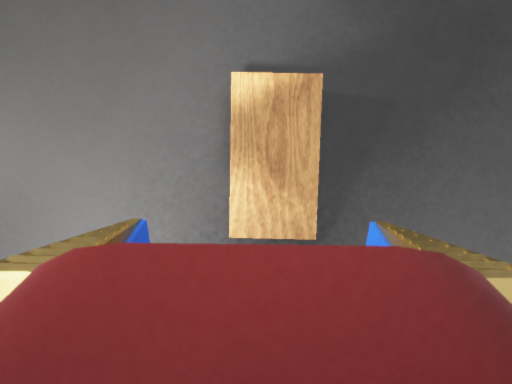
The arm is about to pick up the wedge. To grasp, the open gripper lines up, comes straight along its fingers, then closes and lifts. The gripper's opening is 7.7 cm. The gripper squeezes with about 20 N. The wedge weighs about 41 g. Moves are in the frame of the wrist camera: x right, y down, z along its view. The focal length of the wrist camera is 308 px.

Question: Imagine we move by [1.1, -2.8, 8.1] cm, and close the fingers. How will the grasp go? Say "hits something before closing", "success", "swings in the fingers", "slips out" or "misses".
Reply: success
